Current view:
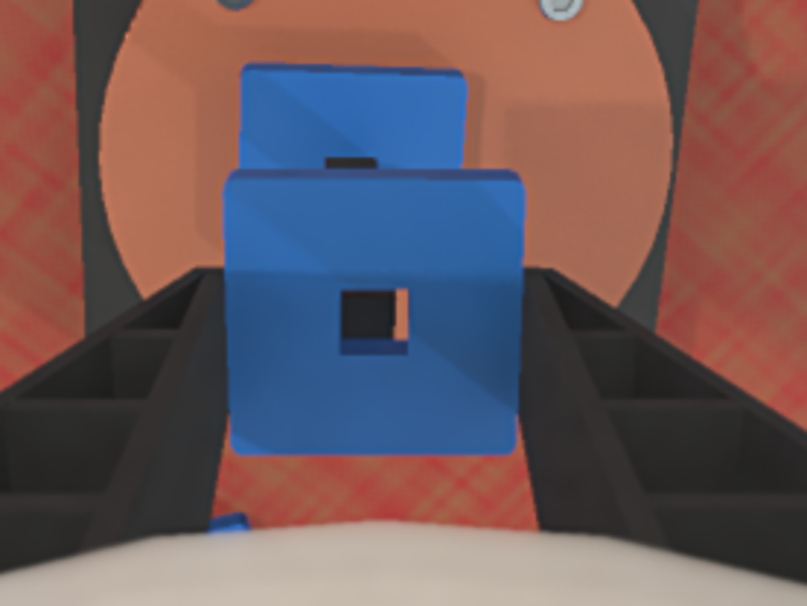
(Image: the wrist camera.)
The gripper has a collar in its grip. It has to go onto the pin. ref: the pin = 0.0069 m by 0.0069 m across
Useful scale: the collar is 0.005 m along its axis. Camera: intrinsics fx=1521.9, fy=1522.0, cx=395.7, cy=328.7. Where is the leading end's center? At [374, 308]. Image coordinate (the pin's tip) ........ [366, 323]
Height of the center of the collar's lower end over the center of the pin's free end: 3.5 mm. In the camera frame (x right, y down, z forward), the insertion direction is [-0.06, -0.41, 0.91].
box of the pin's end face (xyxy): [336, 296, 396, 350]
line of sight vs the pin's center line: 24 degrees
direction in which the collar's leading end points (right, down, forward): [-0.01, -0.35, 0.94]
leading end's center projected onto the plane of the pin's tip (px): [372, 296]
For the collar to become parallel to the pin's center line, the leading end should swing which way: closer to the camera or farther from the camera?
closer
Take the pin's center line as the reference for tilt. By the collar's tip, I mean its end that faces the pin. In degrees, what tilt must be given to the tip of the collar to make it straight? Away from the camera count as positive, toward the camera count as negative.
-4°
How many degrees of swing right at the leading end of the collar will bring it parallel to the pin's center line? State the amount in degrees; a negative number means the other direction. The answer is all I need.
-2
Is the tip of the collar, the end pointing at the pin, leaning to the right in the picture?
Yes
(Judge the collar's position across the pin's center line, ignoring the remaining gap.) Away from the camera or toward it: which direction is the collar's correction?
Away from the camera.
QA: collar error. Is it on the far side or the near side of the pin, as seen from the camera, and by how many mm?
Near side, 3 mm
